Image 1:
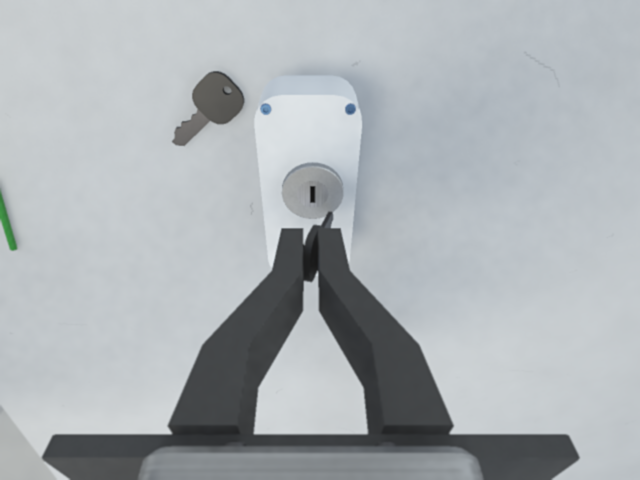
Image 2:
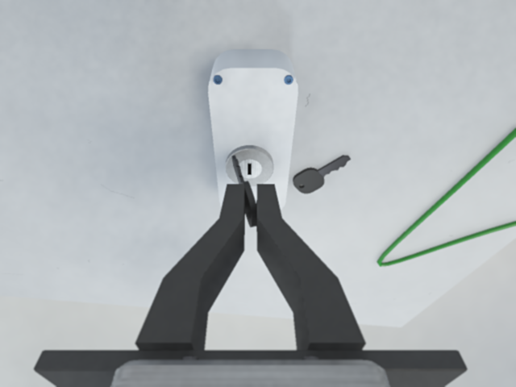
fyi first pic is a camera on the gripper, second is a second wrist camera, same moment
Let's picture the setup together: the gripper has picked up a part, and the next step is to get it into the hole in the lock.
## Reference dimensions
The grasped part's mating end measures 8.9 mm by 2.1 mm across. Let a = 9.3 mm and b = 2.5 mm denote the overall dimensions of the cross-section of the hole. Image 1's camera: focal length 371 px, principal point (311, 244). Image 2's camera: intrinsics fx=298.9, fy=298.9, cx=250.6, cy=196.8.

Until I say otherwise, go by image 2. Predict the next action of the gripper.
Tilt the part's back end 16 degrees left and 9 degrees closer to the camera, pivoting on its tip. Shift the part 9.7 mm right and 10.8 mm farther from the camera. Then push it straight in.
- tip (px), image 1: (331, 217)
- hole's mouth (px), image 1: (312, 194)
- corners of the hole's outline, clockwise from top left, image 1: (309, 186), (315, 186), (315, 202), (310, 202)
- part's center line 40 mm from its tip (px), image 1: (309, 260)
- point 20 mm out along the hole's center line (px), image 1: (312, 219)
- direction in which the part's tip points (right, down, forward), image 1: [0.26, -0.49, 0.83]
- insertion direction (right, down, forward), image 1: [0.00, -0.65, 0.76]
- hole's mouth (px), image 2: (249, 169)
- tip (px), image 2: (233, 156)
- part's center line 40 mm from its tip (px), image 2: (251, 213)
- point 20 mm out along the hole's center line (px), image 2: (249, 191)
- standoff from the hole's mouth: 2.8 mm
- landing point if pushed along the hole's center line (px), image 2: (233, 154)
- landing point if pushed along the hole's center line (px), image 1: (331, 213)

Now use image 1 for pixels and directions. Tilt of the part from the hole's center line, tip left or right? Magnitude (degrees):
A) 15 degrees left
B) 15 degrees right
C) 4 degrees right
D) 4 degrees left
B

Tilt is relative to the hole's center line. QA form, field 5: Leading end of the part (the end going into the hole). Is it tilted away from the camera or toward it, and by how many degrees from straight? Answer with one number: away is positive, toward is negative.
11°

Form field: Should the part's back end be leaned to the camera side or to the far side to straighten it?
The back end should be leaned 11° to the far side.
